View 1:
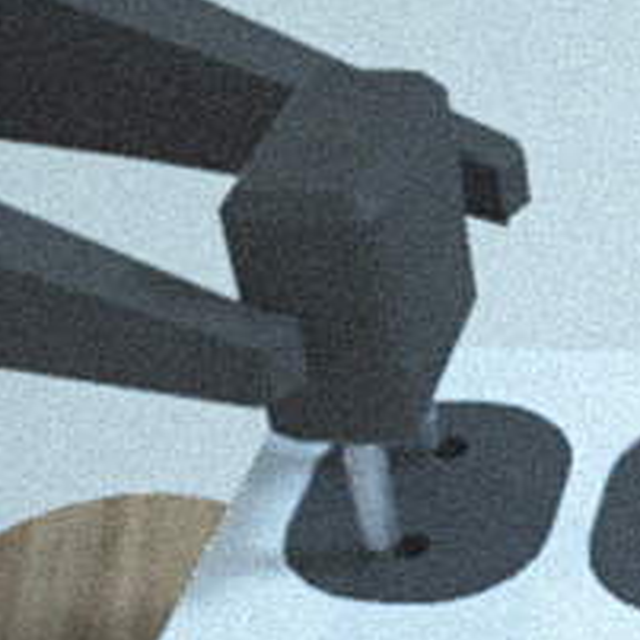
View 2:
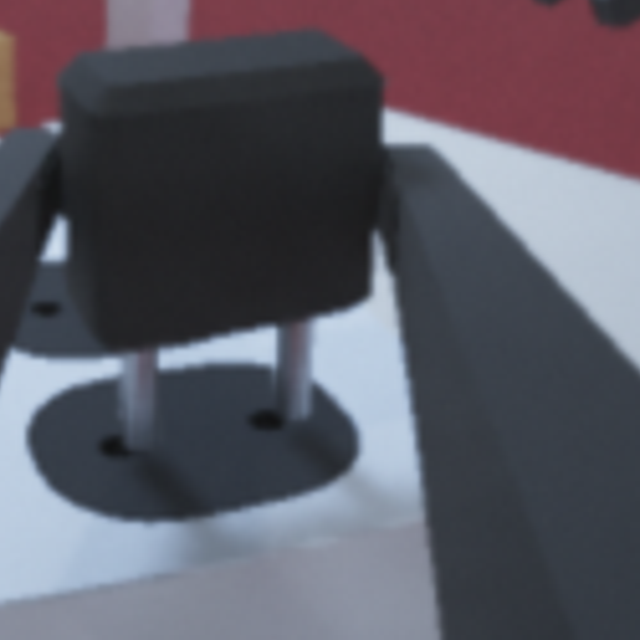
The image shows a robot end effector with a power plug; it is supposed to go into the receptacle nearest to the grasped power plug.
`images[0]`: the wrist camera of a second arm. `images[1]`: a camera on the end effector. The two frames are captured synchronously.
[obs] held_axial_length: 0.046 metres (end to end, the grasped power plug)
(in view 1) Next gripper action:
Move the power plug 3.1 mm right and 1.0 mm away from the camera. Then push it straight in.
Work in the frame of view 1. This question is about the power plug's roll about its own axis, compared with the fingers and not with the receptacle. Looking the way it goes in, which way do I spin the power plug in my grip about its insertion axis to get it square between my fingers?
Clockwise
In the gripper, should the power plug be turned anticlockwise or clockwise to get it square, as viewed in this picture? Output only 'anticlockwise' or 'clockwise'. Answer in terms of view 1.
clockwise
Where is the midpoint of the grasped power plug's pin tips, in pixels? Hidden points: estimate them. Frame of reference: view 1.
(402, 492)
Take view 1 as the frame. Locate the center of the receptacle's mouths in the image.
(430, 495)
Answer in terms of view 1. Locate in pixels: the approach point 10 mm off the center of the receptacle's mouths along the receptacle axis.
(417, 427)
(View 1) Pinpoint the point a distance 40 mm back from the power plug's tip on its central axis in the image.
(344, 182)
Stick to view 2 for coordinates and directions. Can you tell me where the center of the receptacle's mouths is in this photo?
(193, 434)
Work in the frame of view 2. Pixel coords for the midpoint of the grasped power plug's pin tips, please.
(218, 428)
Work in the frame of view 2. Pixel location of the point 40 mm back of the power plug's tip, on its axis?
(221, 111)
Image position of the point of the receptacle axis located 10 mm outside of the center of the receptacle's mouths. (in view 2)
(196, 363)
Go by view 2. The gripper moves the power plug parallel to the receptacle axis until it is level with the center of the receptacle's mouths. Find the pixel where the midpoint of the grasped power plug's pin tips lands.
(217, 442)
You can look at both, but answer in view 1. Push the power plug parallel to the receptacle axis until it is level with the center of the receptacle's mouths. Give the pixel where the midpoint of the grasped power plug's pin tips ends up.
(405, 505)
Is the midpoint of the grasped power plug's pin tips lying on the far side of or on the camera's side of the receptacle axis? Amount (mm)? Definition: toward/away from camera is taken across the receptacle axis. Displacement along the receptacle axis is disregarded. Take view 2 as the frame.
Camera's side, 1.6 mm
